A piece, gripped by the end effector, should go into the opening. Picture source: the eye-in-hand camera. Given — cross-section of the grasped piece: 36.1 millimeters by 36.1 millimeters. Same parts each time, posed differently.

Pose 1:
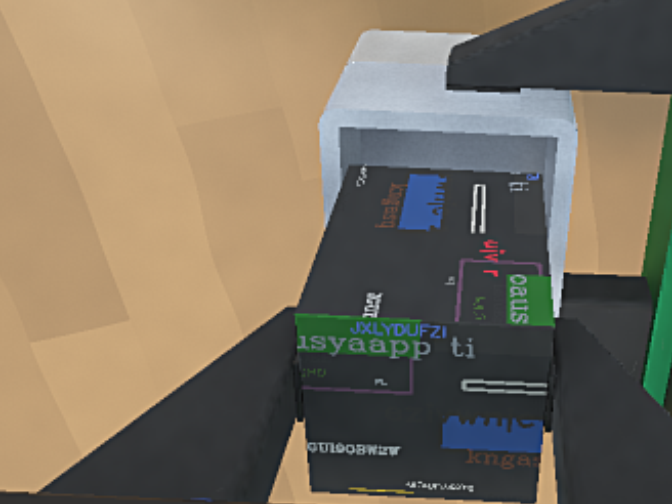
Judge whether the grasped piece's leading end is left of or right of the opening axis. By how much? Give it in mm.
Right, 0.1 mm
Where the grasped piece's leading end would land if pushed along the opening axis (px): (446, 228)
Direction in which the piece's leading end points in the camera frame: [0.03, -0.47, 0.88]

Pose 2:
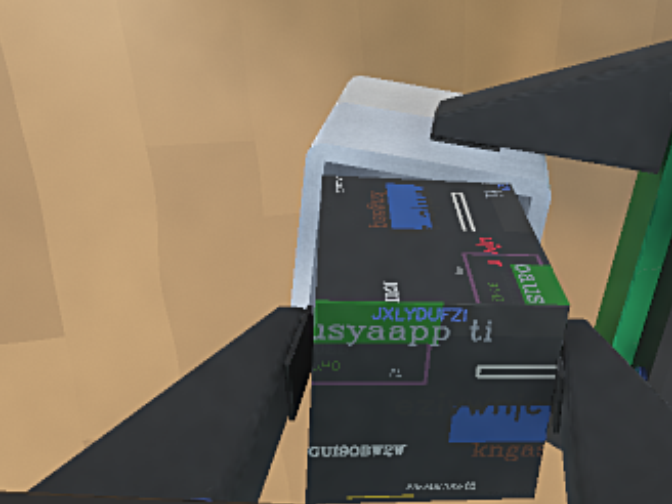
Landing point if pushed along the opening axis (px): (414, 241)
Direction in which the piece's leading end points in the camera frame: [-0.15, -0.38, 0.91]

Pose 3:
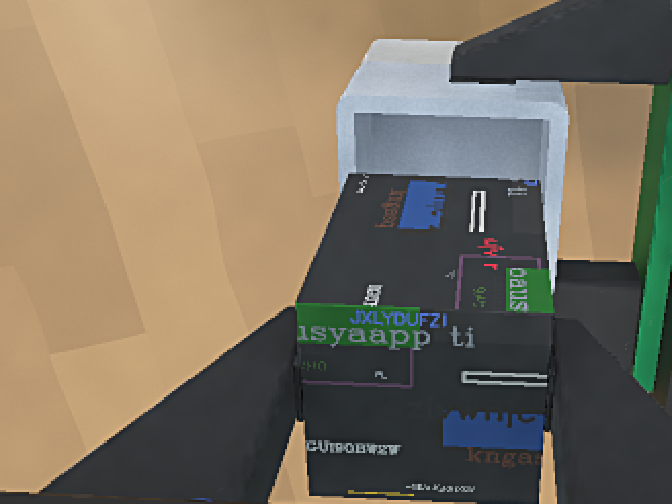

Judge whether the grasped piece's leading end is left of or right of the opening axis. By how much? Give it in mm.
0.0 mm
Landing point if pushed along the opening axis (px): (450, 203)
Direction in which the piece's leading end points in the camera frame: [0.03, -0.40, 0.91]

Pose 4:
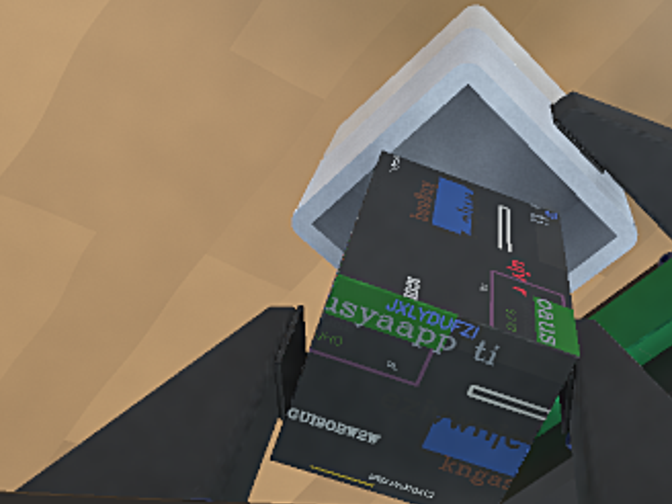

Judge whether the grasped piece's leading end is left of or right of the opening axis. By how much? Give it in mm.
Left, 4.2 mm
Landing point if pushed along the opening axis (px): (439, 258)
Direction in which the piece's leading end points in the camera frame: [0.03, -0.40, 0.91]

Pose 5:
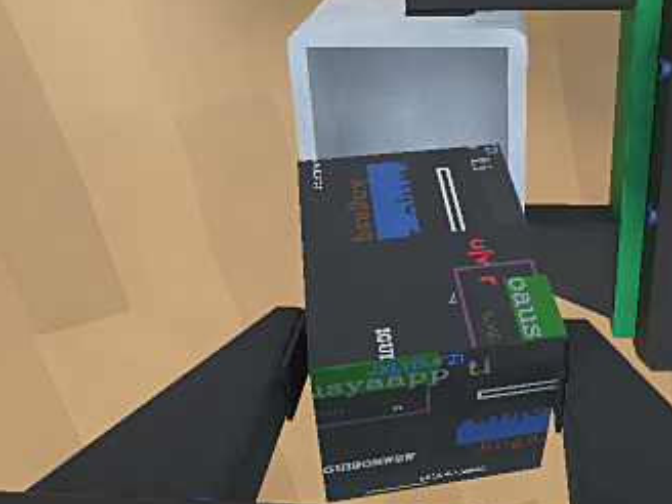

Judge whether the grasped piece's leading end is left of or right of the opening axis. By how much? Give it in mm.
Right, 2.2 mm
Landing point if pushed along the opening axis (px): (414, 169)
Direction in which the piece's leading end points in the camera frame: [-0.20, -0.64, 0.74]
